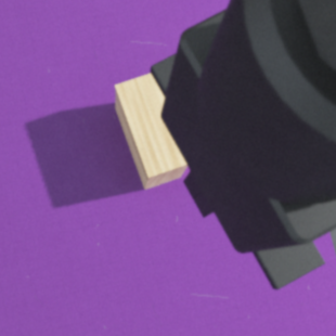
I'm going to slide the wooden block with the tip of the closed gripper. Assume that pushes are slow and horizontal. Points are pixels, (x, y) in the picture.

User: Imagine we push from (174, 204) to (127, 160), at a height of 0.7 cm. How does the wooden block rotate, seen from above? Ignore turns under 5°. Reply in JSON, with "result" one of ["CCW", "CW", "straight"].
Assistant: {"result": "CW"}
